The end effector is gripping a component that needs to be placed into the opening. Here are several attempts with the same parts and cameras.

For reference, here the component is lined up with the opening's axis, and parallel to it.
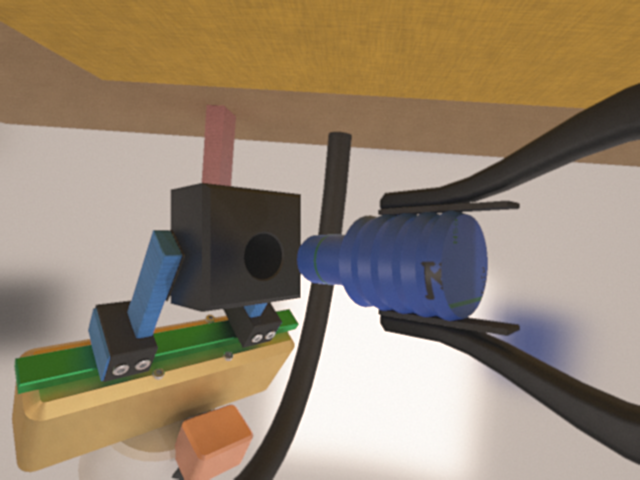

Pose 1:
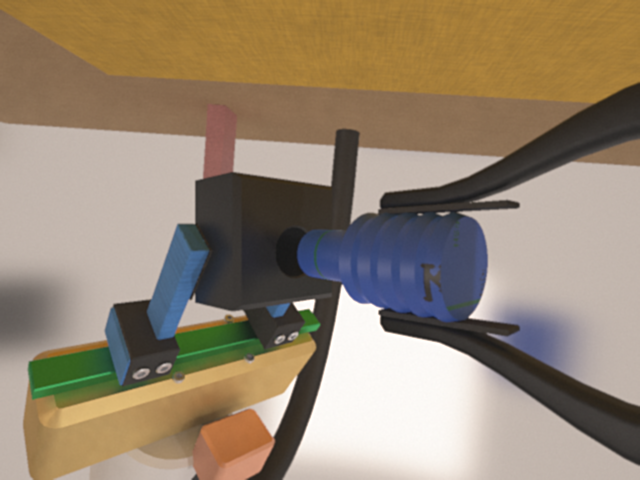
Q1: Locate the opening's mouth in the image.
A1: [296, 252]
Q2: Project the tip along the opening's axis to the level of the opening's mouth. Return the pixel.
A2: [292, 252]
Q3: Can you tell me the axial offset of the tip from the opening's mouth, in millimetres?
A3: 11.3

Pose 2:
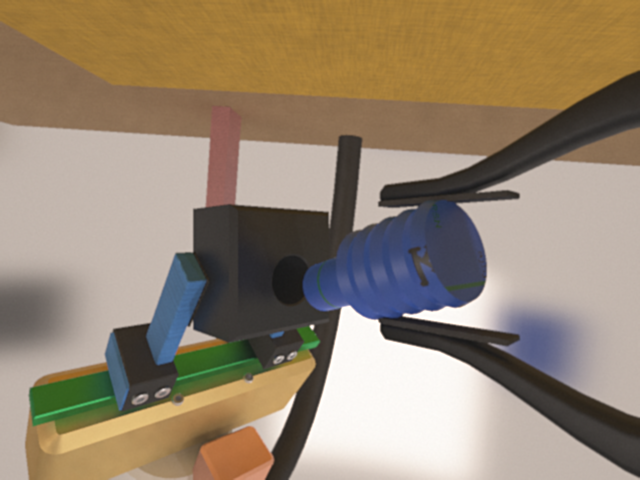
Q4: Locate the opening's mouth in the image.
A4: [293, 280]
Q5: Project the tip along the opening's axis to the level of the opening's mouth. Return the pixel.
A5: [294, 284]
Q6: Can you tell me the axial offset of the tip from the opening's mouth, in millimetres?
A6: 13.7
